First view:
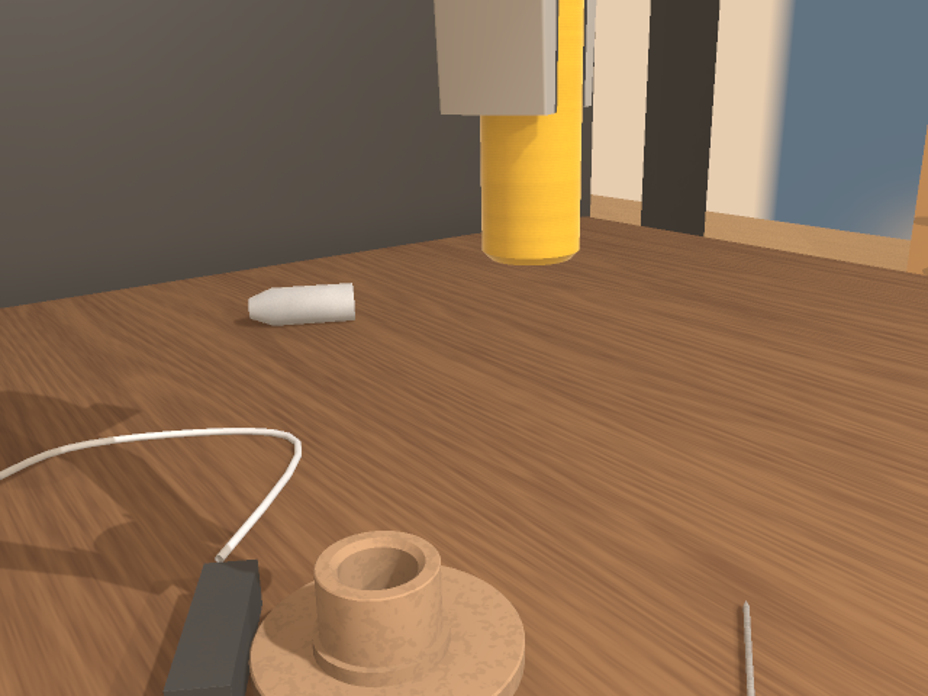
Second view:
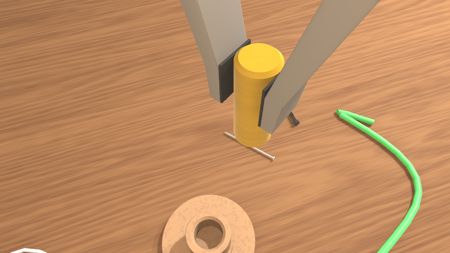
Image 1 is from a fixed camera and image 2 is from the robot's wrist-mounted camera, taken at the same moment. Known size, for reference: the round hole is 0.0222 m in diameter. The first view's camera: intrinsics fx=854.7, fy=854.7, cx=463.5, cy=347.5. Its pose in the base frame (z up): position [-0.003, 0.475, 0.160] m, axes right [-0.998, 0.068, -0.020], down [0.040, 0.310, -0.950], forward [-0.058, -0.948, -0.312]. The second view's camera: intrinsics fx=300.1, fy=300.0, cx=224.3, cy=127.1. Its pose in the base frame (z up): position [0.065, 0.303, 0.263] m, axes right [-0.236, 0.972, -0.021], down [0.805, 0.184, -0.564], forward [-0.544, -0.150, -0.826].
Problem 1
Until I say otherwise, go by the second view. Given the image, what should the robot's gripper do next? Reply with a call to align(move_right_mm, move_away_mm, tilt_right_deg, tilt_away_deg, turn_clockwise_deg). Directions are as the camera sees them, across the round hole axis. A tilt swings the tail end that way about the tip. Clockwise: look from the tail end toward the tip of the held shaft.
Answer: align(-31.0, -31.3, 0, 0, 0)
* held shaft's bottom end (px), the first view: (530, 257)
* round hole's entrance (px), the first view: (377, 562)
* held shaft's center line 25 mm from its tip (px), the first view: (530, 139)
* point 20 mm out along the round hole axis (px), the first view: (373, 496)
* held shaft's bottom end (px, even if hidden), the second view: (252, 133)
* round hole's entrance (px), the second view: (208, 233)
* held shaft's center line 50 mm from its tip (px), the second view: (258, 69)
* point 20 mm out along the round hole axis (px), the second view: (206, 225)
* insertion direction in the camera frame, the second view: [0.02, 0.56, 0.83]
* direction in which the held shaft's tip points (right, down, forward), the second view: [0.03, 0.56, 0.83]
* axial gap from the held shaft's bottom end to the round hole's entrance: 88 mm
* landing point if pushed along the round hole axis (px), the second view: (246, 192)
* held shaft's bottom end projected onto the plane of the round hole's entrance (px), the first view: (529, 601)

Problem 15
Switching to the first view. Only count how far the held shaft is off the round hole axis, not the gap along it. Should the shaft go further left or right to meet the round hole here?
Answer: left

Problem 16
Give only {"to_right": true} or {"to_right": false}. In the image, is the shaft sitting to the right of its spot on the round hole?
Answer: {"to_right": true}
